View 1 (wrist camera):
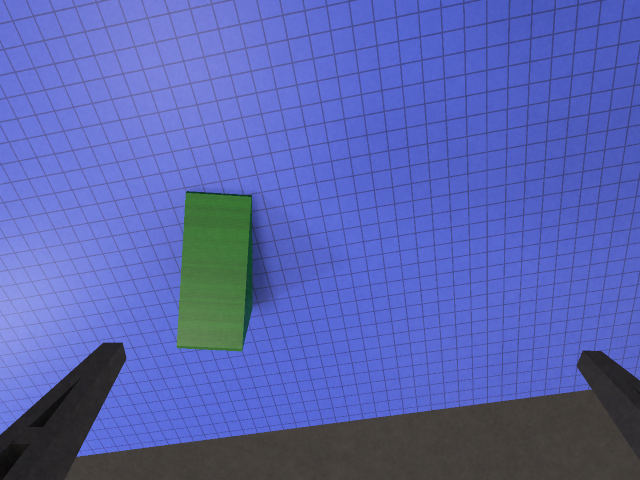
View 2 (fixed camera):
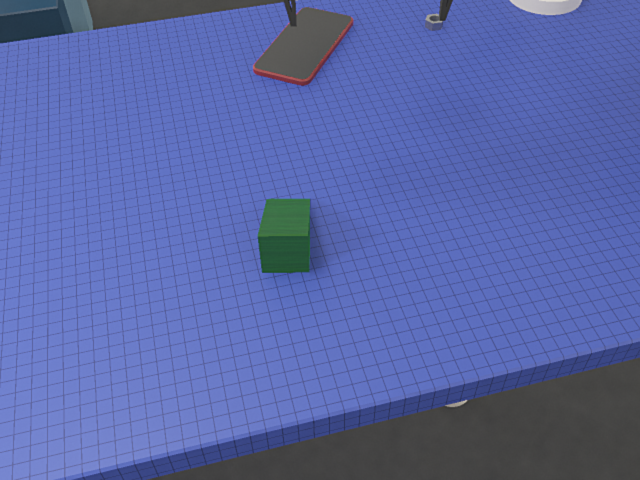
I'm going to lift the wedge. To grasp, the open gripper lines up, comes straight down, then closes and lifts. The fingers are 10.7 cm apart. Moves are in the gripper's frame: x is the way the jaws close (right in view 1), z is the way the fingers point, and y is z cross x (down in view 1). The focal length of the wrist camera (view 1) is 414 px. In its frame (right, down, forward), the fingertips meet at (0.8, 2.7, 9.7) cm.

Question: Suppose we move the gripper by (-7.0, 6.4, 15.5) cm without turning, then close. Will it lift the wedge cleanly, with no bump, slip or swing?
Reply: Yes

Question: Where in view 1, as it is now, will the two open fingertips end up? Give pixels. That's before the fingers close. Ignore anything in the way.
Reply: (133, 257) and (302, 261)

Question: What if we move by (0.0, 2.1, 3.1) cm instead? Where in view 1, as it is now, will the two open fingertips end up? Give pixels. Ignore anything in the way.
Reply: (177, 333) and (505, 339)

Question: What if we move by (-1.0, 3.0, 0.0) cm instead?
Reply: (108, 435) and (509, 441)

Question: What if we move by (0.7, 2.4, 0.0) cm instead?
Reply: (170, 422) and (578, 428)
